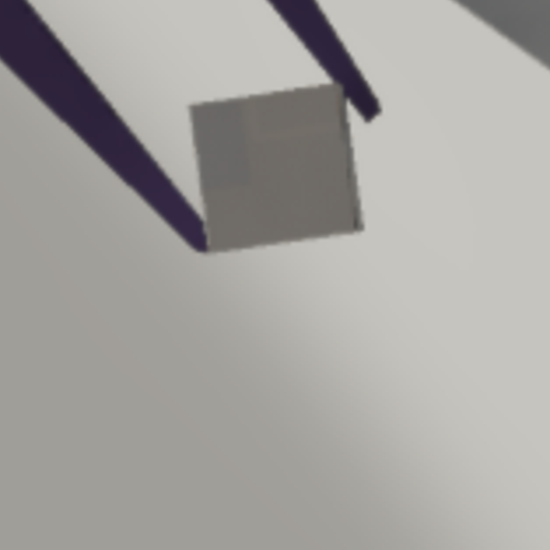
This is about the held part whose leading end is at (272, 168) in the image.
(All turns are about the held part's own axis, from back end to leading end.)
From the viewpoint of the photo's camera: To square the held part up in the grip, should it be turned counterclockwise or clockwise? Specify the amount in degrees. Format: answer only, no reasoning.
Counterclockwise, 31°
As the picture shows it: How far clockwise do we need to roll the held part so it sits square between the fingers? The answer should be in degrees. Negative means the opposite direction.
-31
